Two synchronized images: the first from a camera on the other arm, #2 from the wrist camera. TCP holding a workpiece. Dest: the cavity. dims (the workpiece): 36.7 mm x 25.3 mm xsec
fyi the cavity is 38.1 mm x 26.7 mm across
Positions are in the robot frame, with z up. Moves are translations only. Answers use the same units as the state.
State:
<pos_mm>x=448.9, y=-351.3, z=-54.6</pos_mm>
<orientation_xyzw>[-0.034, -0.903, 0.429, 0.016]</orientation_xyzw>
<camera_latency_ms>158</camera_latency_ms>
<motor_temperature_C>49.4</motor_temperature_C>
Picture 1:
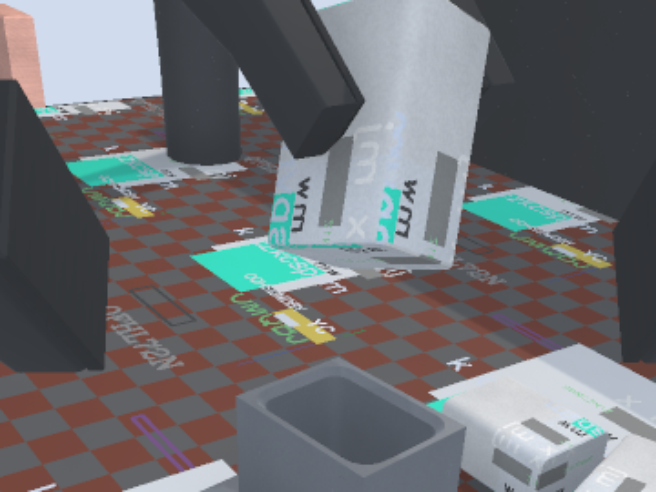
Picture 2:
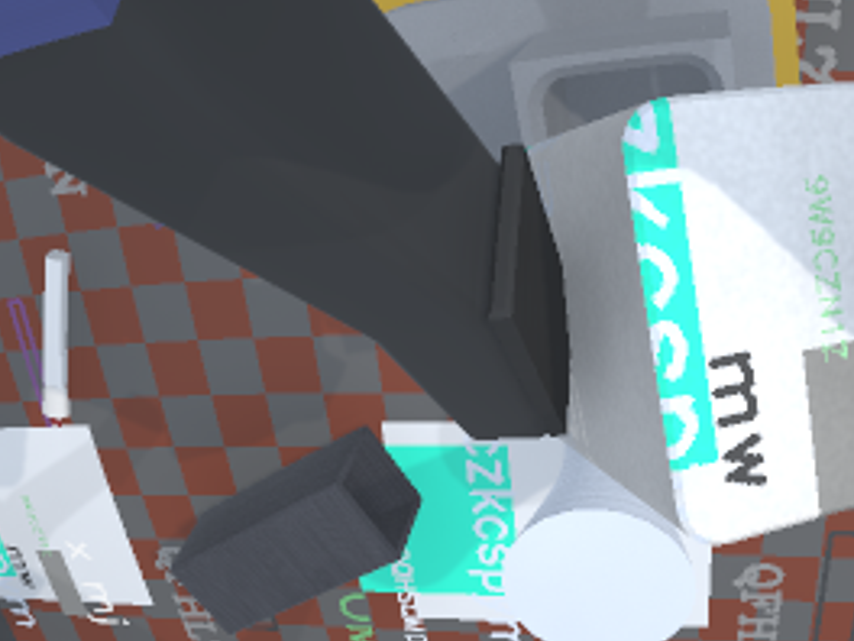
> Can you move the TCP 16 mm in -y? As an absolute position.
x=448.9, y=-367.3, z=-54.6

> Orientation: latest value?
[-0.034, -0.903, 0.429, 0.016]
